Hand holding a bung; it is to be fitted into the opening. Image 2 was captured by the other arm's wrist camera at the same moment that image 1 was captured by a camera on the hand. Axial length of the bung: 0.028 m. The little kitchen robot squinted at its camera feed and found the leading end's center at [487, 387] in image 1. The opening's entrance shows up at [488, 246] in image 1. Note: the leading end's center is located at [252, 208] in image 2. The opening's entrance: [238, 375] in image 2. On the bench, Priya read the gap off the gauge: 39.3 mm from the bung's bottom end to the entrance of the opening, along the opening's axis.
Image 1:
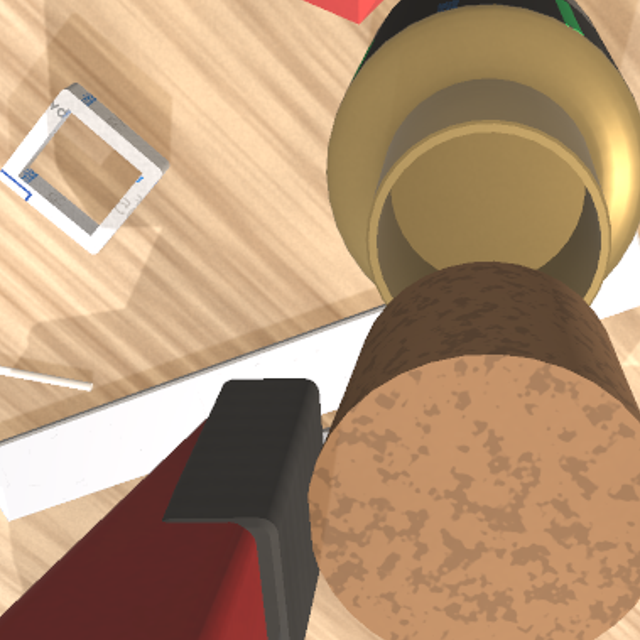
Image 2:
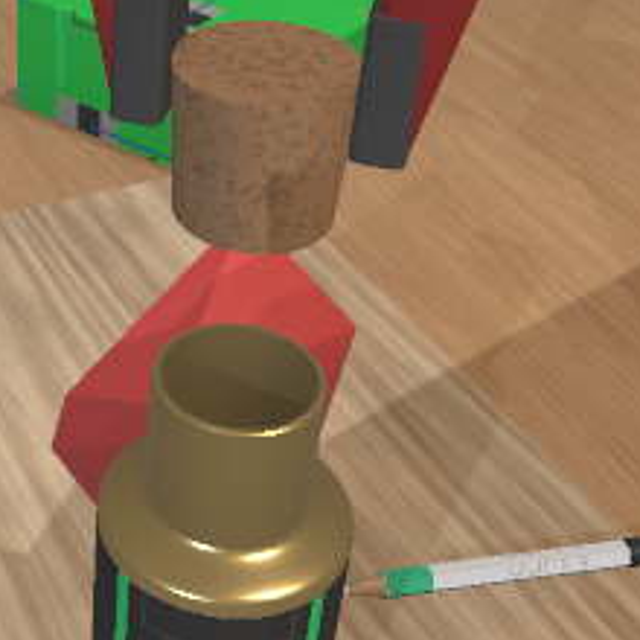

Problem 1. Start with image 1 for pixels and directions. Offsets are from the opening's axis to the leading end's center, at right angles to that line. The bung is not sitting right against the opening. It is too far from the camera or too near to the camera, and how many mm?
Too far from the camera, by 3 mm.
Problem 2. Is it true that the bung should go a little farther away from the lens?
No
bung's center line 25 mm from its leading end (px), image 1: [488, 504]
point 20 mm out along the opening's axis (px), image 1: [489, 297]
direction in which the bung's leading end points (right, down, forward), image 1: [0.02, -0.48, 0.88]
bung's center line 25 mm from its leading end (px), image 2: [265, 78]
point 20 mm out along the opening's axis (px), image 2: [248, 289]
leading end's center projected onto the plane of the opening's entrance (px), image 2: [233, 384]
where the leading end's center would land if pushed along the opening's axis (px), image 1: [486, 267]
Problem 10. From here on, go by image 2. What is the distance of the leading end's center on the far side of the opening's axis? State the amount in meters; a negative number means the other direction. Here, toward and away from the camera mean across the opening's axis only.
-0.003
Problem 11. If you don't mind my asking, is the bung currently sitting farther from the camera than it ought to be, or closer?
closer
